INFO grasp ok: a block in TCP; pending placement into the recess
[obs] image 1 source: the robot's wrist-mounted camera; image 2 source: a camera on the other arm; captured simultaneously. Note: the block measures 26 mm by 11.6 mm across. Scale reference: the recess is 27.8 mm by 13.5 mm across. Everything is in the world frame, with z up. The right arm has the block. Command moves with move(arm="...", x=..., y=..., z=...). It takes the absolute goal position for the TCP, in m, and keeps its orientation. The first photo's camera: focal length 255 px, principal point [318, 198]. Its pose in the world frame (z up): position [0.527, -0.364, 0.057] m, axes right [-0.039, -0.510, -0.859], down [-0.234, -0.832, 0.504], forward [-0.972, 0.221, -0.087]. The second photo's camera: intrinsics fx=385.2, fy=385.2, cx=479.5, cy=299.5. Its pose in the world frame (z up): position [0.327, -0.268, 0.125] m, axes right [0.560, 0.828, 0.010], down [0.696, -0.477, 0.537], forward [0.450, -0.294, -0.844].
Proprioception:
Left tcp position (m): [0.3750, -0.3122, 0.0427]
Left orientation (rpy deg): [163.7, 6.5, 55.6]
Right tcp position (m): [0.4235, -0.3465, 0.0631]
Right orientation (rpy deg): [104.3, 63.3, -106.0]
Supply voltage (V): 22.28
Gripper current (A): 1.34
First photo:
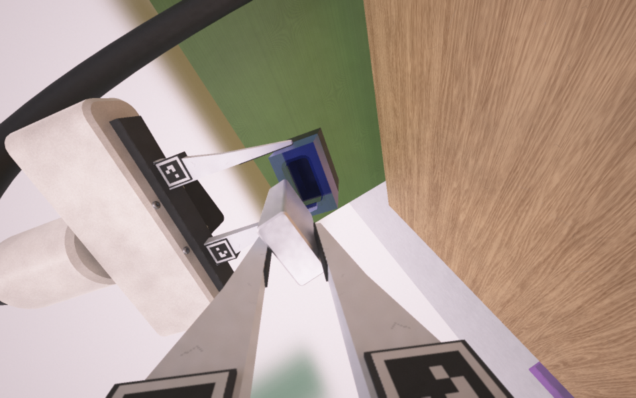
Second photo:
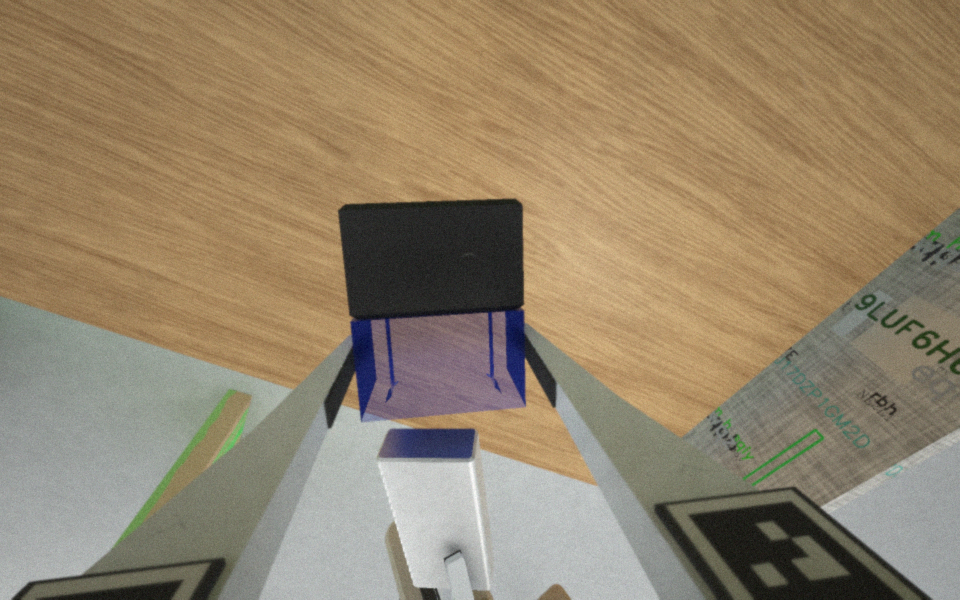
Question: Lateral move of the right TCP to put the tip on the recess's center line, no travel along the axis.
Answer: move(arm="right", x=0.4283, y=-0.3448, z=0.0548)
